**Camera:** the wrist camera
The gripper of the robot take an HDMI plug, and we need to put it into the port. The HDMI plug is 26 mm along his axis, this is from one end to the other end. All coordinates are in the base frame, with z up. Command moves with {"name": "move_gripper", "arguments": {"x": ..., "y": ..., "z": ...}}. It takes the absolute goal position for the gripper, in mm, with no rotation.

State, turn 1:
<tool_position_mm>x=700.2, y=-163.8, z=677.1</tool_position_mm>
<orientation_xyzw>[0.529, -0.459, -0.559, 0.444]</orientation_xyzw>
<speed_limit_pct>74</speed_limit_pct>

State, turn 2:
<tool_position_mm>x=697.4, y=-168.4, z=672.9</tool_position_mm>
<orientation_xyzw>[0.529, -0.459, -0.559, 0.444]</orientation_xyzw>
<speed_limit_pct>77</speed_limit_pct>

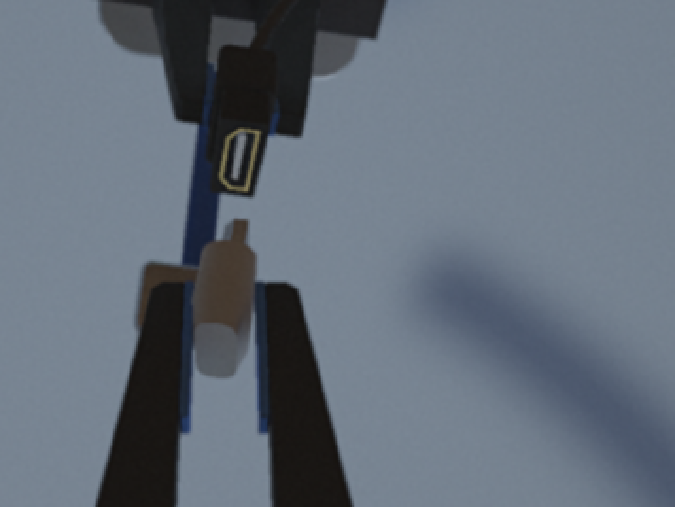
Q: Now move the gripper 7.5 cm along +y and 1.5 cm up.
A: {"name": "move_gripper", "arguments": {"x": 697.4, "y": -93.4, "z": 687.9}}

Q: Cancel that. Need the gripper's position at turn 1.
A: x=700.2, y=-163.8, z=677.1
